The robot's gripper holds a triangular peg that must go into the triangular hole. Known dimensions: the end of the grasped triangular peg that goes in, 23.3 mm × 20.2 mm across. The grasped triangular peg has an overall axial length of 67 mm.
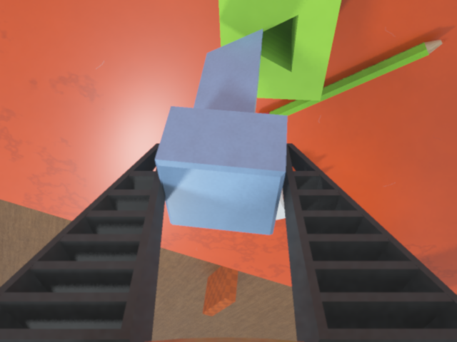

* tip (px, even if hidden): (242, 53)
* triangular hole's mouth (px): (275, 44)
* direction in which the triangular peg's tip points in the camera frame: [0.12, -0.79, 0.60]
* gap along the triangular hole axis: 6.0 mm
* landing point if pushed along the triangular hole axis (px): (244, 44)
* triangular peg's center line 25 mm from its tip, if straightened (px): (236, 97)
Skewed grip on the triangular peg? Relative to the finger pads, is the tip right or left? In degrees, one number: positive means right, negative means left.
7
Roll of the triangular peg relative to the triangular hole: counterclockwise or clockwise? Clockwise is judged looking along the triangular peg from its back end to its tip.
clockwise
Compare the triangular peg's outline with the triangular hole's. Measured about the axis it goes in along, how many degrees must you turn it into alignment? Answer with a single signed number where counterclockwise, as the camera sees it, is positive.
+2 degrees
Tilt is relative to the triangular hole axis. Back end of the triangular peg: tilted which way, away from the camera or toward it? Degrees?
Away from the camera, 2°
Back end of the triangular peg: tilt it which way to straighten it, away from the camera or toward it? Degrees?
Toward the camera, 2°
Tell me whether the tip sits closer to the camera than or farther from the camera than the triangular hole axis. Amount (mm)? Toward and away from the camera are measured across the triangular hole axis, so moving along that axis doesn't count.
0.9 mm farther
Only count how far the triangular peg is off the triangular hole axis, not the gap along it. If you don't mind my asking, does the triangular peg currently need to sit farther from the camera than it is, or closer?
closer
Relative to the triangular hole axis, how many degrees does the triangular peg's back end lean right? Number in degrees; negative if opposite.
-1
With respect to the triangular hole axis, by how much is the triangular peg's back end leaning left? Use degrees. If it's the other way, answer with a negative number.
1
